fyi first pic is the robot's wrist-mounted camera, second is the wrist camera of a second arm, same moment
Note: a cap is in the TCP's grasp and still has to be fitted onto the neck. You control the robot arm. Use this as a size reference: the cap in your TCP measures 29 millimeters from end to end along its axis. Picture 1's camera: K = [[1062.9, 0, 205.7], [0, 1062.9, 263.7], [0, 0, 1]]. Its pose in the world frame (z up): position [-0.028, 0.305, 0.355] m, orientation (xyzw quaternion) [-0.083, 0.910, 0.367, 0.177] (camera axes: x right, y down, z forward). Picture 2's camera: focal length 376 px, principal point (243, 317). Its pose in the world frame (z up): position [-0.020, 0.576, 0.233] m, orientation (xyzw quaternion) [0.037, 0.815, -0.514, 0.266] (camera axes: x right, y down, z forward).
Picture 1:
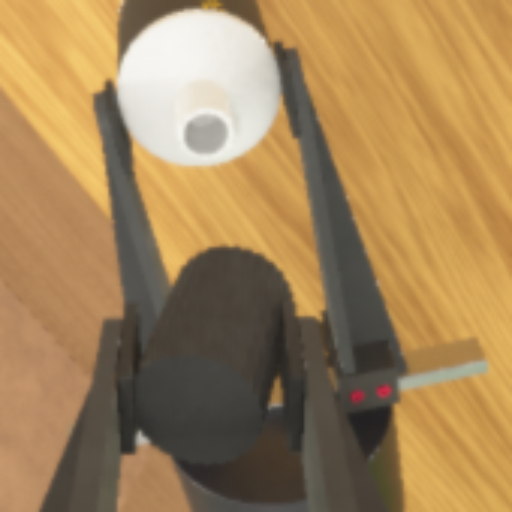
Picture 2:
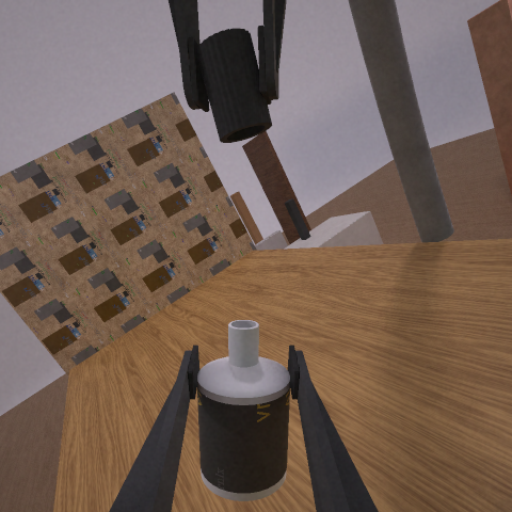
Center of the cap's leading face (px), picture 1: (233, 297)
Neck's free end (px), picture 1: (206, 134)
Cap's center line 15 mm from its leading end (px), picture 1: (215, 352)
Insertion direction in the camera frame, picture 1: [-0.07, -0.54, 0.84]
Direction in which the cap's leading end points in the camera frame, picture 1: [0.21, -0.52, 0.83]
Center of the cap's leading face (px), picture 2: (246, 133)
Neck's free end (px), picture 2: (243, 324)
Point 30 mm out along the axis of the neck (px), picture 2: (243, 248)
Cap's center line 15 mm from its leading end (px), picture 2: (234, 88)
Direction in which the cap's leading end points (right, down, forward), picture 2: [0.27, 0.94, 0.22]
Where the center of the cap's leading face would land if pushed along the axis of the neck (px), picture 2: (245, 320)
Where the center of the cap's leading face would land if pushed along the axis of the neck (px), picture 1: (204, 112)

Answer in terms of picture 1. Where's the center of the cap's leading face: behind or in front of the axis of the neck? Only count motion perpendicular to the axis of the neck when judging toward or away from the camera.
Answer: In front

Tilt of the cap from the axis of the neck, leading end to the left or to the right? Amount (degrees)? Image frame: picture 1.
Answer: Right, 15.8 degrees

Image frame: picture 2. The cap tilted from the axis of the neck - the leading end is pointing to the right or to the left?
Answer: Right

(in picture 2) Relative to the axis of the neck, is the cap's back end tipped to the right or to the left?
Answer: Left
